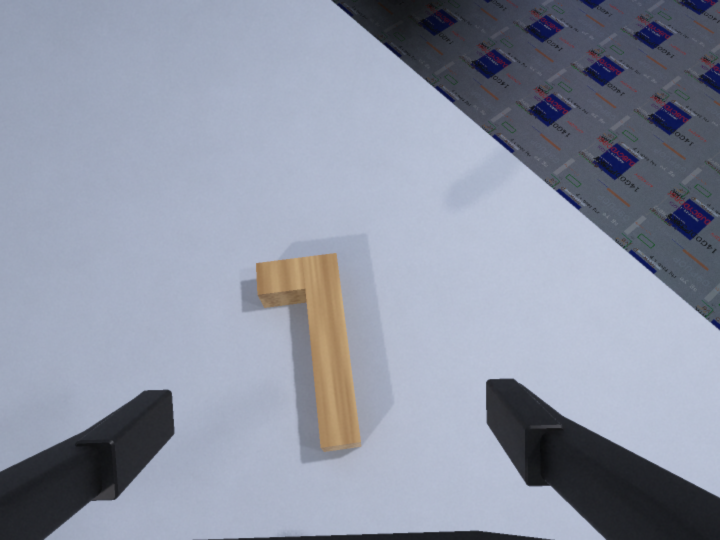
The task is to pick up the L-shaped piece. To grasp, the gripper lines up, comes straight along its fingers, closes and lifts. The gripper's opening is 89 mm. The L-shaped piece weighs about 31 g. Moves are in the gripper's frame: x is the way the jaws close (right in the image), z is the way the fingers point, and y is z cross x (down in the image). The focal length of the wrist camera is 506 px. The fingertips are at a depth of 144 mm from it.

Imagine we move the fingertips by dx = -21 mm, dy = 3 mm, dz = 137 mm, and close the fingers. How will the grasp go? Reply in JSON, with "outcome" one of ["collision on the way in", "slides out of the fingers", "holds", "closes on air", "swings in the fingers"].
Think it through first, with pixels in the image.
Open fingertips: (226, 329) and (386, 324)
Their height above the table: 8 mm
Way in: clear.
The fingers overlap it by 17 mm from their tips.
Width at the pads: 19 mm
Once gripped, the pads press on it head-on.
Weight: about 31 g
Center of mass: (320, 333)
The pads can hold that.
Answer: {"outcome": "holds"}
